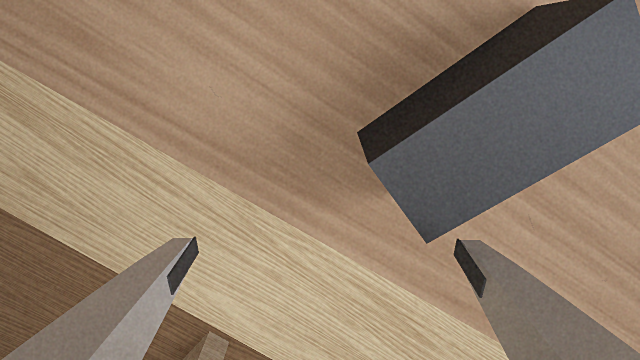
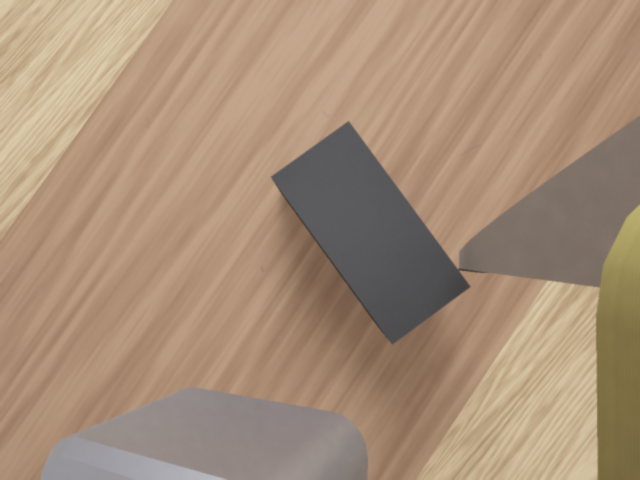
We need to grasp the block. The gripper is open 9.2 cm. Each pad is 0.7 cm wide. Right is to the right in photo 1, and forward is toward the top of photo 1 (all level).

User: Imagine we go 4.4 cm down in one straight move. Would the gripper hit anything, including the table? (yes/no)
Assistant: yes
